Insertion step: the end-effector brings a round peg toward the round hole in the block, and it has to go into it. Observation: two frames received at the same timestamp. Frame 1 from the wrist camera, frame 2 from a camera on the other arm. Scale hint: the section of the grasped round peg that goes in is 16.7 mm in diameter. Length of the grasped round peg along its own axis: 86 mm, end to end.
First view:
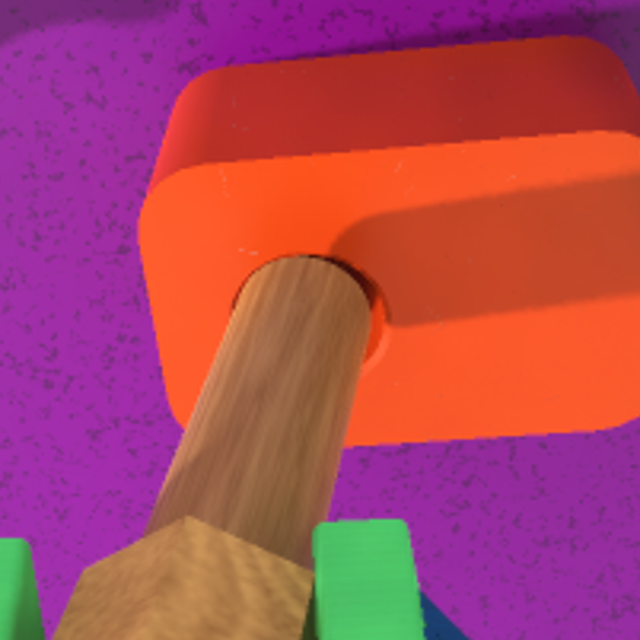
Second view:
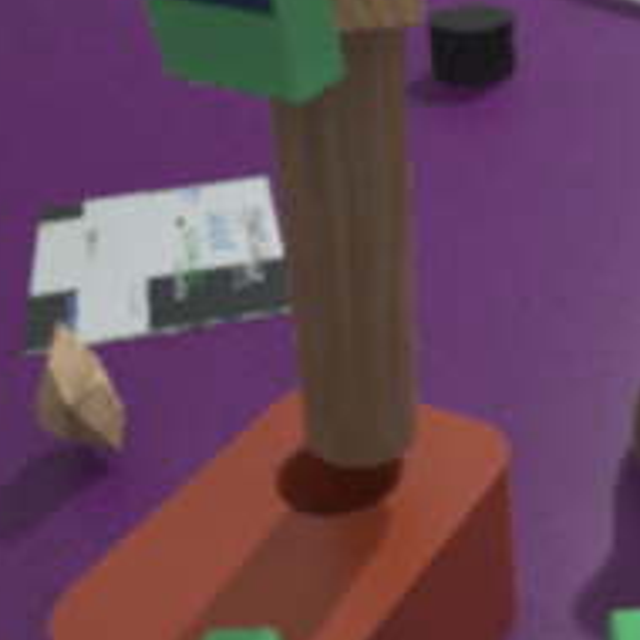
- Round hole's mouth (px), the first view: (310, 324)
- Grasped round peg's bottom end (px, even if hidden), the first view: (306, 310)
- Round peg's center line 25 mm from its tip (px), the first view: (272, 416)
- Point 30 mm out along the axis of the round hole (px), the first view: (302, 453)
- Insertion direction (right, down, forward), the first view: [0.04, -0.55, 0.83]
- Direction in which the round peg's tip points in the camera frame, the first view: [0.15, -0.54, 0.83]
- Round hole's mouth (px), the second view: (336, 470)
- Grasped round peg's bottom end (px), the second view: (362, 444)
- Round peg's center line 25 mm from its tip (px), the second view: (351, 289)
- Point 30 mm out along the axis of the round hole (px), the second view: (303, 302)
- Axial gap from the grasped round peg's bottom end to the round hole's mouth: 7.4 mm
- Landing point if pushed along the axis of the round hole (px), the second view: (369, 482)
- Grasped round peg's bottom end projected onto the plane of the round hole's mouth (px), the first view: (308, 282)
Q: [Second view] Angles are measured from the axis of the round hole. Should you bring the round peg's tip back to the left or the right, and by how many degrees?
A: The right, 5°
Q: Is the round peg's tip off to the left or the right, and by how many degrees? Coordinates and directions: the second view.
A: The left, 5°
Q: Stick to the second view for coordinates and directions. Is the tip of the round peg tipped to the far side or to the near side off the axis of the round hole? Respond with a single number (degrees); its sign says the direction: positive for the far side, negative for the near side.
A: -4
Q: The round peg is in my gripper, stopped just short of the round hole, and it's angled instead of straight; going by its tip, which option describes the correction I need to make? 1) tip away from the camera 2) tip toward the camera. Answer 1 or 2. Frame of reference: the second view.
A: 1
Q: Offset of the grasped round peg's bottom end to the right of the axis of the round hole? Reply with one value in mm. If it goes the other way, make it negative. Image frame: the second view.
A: 4.5
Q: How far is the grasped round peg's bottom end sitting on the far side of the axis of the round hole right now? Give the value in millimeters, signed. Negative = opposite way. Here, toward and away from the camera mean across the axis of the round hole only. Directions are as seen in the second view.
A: -4.3
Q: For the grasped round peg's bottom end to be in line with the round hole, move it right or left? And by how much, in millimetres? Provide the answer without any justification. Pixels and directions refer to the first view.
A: Right, 0.6 mm
